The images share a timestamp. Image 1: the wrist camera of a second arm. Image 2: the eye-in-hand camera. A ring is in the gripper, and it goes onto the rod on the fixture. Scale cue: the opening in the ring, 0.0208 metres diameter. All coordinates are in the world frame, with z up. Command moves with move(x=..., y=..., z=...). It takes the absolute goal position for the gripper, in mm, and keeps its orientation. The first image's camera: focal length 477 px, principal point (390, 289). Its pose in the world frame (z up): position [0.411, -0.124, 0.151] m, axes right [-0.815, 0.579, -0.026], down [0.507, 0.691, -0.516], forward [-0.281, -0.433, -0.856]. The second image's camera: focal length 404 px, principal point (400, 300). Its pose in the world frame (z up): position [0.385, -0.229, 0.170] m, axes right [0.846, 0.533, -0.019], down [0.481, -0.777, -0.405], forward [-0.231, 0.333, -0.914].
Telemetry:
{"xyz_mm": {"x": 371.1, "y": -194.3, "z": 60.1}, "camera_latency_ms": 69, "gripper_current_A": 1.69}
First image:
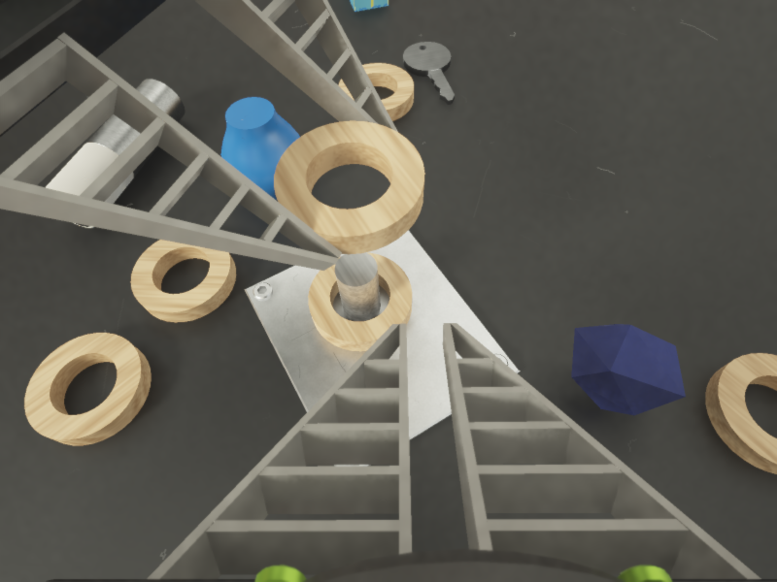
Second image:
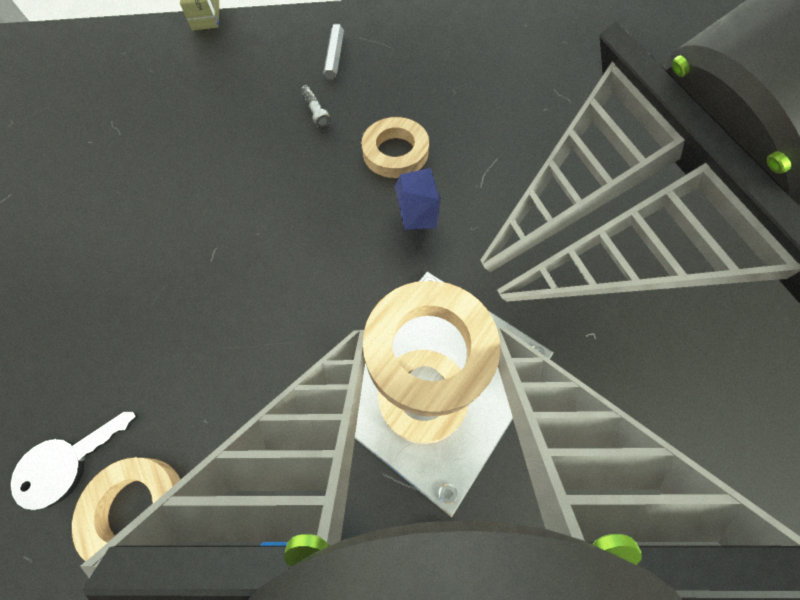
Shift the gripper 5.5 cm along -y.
move(x=371.1, y=-249.3, z=60.1)
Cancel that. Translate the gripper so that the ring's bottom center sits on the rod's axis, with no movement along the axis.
move(x=372.3, y=-196.0, z=60.1)
